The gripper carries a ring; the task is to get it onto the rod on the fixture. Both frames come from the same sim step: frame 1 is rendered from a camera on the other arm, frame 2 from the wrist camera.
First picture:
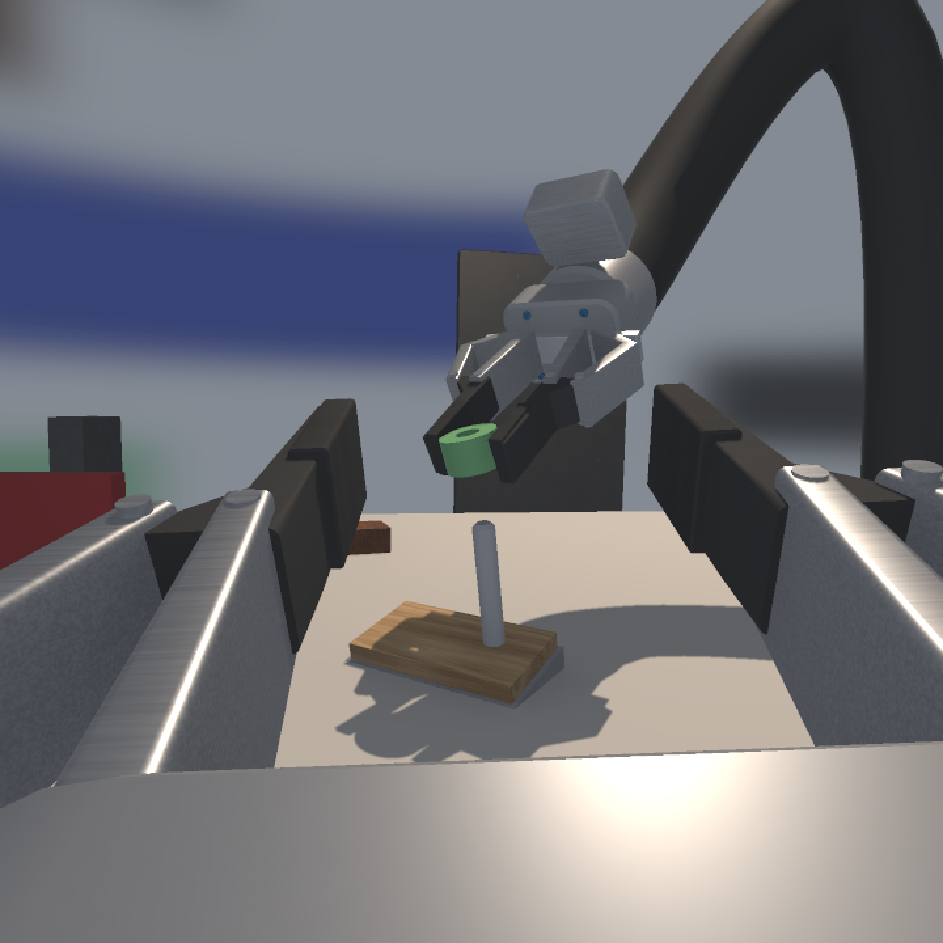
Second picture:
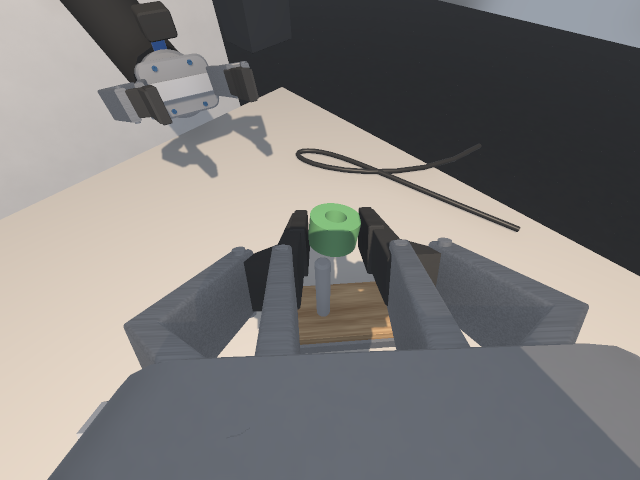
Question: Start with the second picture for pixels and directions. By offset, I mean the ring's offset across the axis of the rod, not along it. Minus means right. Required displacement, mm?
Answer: 5 mm

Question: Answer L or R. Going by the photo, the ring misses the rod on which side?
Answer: R

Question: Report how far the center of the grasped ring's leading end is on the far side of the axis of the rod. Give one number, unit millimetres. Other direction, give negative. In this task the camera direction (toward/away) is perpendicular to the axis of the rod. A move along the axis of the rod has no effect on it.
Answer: -6

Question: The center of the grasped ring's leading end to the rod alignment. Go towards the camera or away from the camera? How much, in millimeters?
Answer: Away, 6 mm

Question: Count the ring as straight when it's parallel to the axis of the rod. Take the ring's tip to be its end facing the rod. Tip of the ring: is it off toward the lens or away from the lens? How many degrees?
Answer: Toward the lens, 6°
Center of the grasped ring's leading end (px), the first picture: (476, 466)
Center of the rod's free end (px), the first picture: (483, 522)
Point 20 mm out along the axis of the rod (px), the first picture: (479, 480)
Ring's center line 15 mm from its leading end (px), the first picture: (468, 436)
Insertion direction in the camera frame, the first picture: [0.09, 0.96, 0.27]
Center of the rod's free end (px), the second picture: (322, 261)
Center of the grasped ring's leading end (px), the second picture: (331, 241)
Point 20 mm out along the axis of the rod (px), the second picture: (322, 239)
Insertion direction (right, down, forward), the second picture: [0.02, 0.72, 0.70]
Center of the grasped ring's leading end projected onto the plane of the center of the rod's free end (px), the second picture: (331, 268)
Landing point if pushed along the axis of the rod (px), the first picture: (481, 516)

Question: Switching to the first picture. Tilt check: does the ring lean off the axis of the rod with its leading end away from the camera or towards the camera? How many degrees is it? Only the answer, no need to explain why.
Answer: Away, 1°
